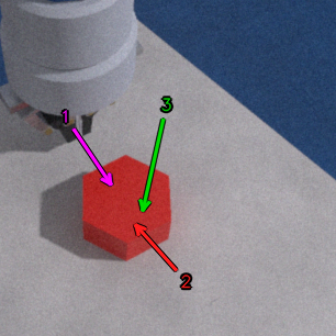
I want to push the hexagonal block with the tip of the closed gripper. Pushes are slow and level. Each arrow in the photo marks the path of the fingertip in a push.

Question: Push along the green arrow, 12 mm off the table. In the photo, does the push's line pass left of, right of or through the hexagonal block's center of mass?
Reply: Right of it

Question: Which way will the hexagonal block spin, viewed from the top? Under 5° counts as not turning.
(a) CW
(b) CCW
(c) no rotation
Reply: a
